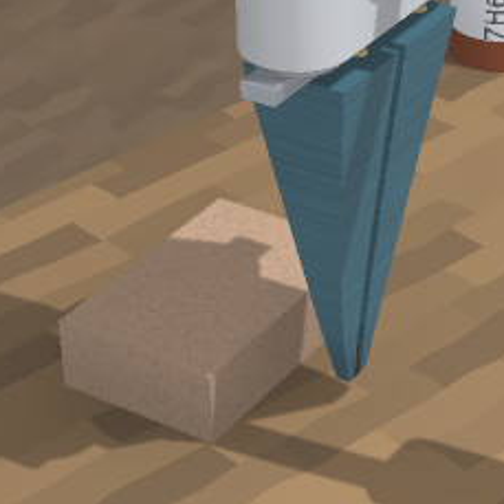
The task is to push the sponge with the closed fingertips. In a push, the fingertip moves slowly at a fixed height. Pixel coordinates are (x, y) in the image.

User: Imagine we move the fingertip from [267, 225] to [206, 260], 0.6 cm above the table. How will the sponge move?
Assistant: It slides, and turns counterclockwise by about 15° (seen from above).
